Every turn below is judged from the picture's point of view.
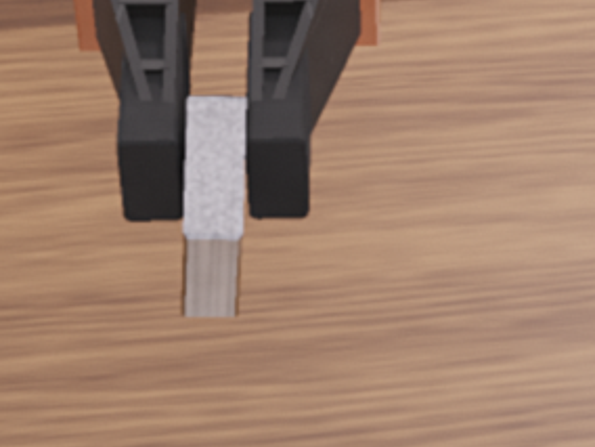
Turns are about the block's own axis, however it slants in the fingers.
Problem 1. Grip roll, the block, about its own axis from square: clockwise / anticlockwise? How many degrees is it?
4.6 degrees clockwise
